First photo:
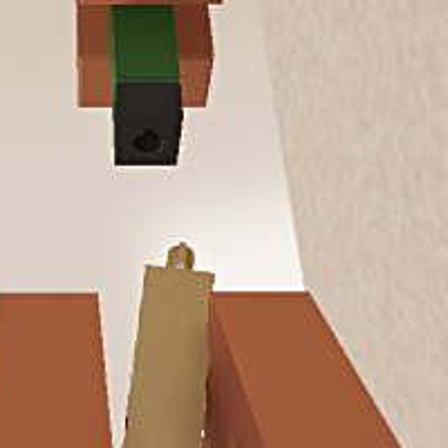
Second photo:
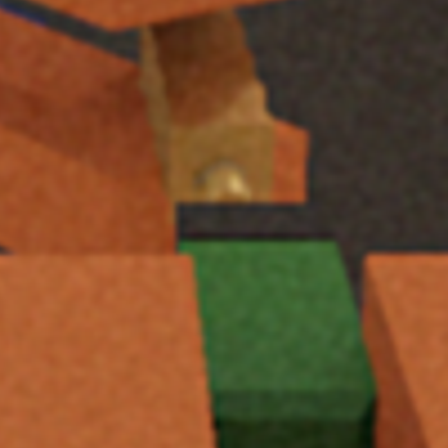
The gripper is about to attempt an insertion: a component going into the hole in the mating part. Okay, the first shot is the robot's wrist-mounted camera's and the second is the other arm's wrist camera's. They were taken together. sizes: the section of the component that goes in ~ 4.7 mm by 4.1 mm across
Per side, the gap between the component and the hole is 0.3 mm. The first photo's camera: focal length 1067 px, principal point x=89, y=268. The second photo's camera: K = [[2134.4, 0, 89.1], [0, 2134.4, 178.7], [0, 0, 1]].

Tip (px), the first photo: x=181, y=253
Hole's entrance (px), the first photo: x=148, y=143
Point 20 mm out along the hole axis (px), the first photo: x=155, y=247
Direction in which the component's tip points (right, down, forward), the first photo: [0.13, -0.77, 0.62]
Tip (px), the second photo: x=231, y=211
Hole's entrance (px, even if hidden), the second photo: x=247, y=260
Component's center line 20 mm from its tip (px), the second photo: x=204, y=108
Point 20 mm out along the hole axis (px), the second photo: x=231, y=174
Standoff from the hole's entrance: 20.9 mm
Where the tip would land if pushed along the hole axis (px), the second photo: x=247, y=305
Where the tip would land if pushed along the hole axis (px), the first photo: x=172, y=144
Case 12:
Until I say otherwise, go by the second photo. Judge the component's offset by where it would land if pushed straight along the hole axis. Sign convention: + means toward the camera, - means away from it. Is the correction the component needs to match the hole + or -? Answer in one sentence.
The correction is +.
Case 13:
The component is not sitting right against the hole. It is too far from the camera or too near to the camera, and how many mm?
Too far from the camera, by 3.7 mm.
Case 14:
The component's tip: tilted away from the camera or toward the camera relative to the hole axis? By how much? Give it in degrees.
9 degrees away
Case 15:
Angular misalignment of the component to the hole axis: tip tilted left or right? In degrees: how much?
2 degrees right
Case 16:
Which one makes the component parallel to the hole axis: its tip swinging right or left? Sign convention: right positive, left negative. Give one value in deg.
-2
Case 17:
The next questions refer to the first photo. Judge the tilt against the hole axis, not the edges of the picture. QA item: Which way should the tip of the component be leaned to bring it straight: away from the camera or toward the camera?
The tip should be leaned 5° toward the camera.
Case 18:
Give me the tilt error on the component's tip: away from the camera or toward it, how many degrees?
Away from the camera, 5°
